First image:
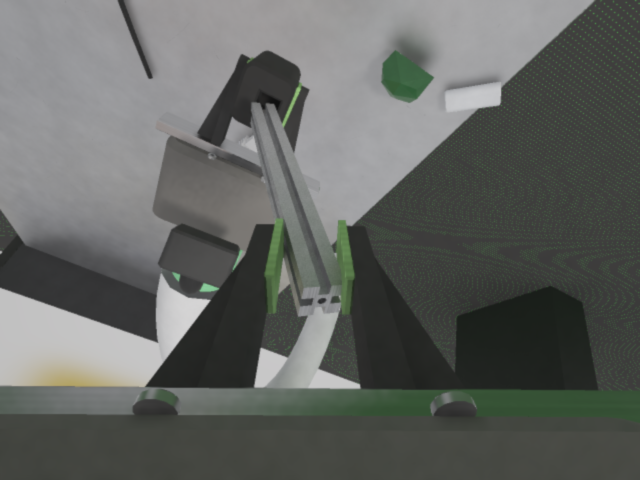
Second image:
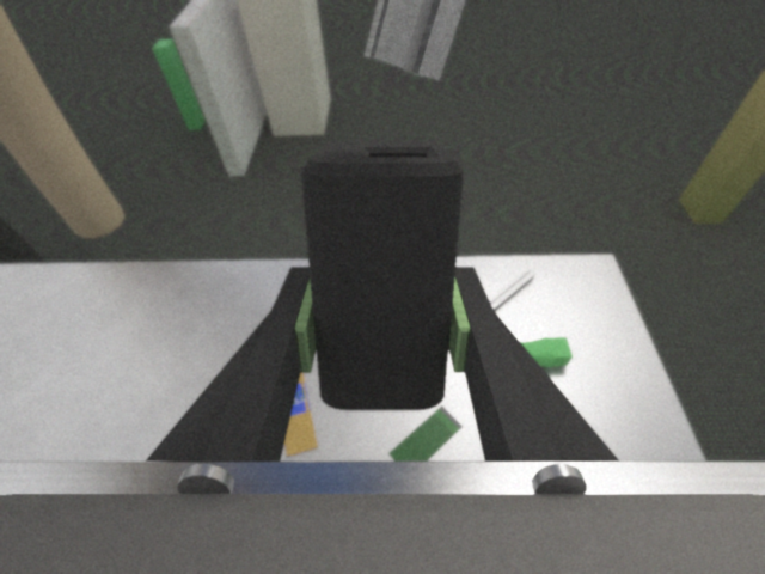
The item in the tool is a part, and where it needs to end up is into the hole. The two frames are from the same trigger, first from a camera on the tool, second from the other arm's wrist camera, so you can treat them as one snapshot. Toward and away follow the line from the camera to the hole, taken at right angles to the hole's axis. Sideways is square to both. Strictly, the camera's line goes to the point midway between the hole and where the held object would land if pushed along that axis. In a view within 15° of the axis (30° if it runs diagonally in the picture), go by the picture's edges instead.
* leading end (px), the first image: x=262, y=114
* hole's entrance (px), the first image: x=266, y=107
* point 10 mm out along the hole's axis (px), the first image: x=263, y=112
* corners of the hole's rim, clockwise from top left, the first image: x=259, y=91, x=280, y=102, x=272, y=122, x=252, y=112
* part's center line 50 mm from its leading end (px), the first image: x=279, y=169
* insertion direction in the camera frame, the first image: [0.01, -0.56, 0.83]
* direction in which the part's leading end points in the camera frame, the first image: [-0.25, -0.65, 0.72]
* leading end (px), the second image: x=400, y=68
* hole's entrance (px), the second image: x=399, y=151
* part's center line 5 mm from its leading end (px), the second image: x=410, y=33
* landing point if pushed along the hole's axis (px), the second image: x=399, y=151
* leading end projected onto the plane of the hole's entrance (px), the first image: x=266, y=107

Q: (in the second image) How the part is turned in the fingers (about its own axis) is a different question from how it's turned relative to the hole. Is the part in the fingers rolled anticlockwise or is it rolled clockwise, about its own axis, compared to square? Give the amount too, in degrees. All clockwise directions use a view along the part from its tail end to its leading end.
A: clockwise, 8°

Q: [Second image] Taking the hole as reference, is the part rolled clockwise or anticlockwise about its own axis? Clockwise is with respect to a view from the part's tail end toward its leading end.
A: anticlockwise

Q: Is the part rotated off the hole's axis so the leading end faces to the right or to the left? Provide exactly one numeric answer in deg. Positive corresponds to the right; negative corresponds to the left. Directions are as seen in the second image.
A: -17
